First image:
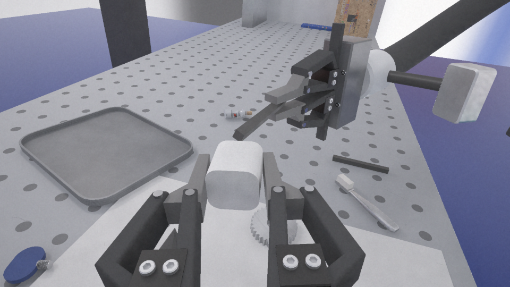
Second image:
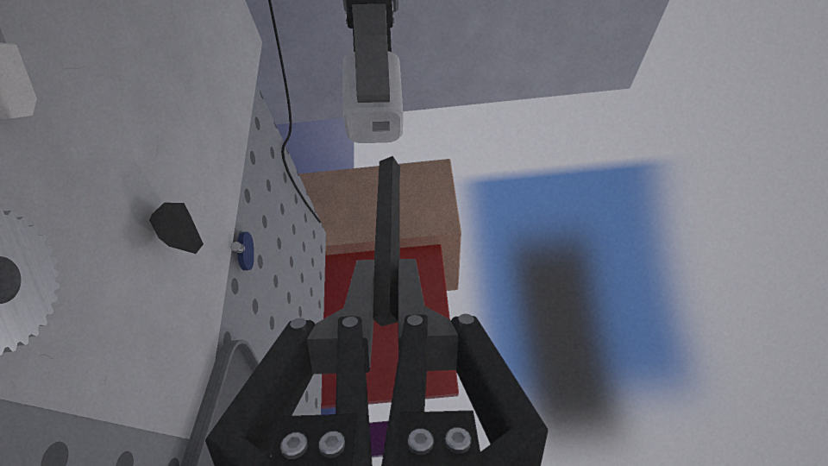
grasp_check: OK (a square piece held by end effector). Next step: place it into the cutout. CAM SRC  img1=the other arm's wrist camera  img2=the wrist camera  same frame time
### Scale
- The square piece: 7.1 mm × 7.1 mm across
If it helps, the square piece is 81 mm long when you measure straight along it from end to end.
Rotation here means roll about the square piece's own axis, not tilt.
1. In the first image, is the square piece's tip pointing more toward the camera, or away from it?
toward
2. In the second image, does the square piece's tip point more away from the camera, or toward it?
away
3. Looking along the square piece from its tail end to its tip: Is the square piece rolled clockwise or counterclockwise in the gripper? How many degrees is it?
counterclockwise, 26°
